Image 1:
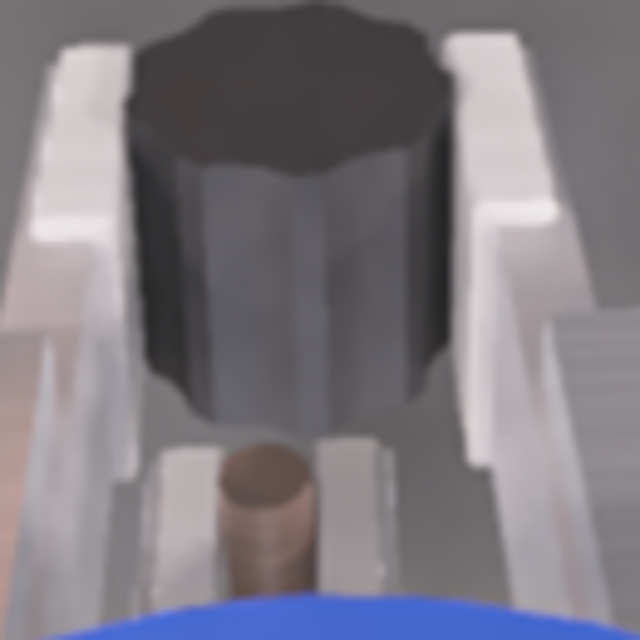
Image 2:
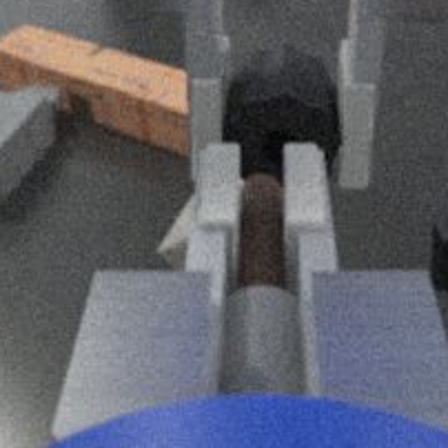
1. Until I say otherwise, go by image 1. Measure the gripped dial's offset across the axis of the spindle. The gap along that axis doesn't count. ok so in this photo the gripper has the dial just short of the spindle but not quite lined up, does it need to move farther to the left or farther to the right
farther to the left

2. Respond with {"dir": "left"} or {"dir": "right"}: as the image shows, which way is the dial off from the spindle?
{"dir": "right"}

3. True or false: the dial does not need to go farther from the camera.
False

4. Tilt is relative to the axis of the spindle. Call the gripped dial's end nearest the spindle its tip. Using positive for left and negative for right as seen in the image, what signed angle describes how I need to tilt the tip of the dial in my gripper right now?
-2.4°

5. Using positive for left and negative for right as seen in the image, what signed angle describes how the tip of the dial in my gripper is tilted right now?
2.4°

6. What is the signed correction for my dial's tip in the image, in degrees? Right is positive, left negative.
2.4°
